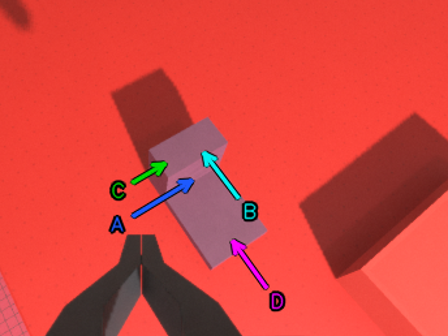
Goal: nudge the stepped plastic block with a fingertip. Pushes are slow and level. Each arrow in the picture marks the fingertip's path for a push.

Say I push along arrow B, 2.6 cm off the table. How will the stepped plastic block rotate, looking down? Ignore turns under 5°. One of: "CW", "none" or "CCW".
CCW
